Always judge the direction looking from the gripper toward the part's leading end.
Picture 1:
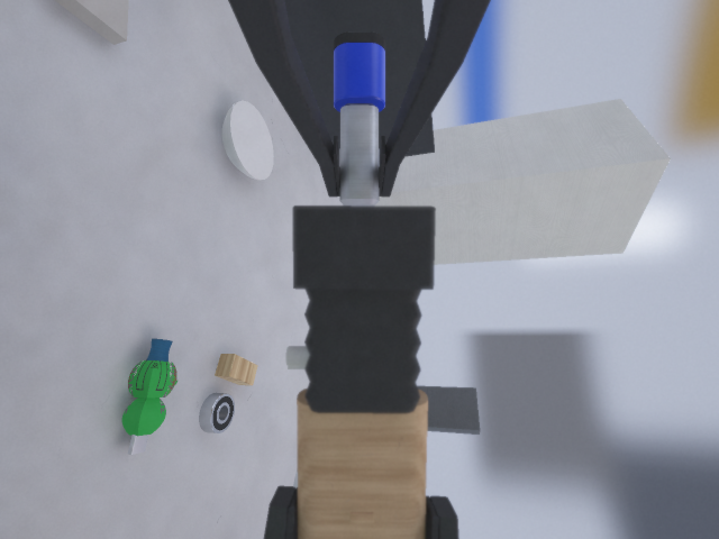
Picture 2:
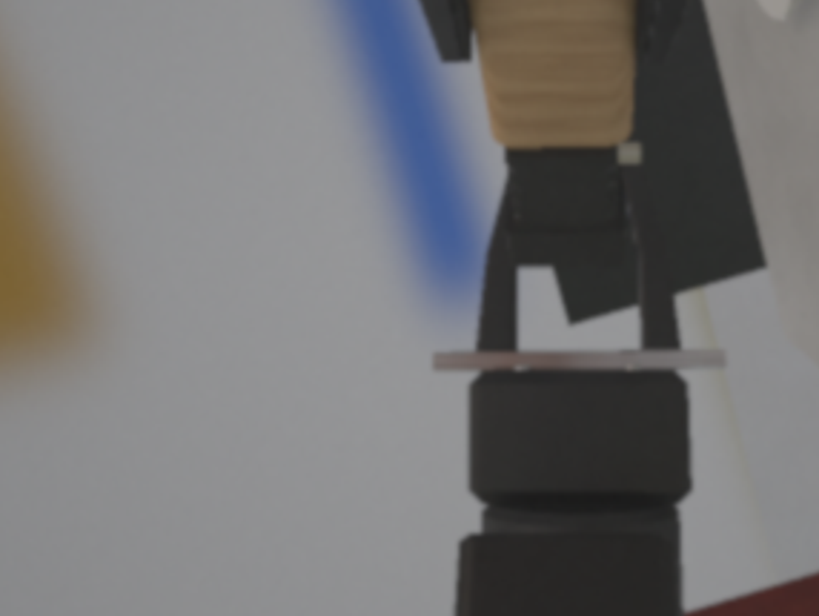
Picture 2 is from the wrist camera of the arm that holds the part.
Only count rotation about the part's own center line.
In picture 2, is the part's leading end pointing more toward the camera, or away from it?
Away
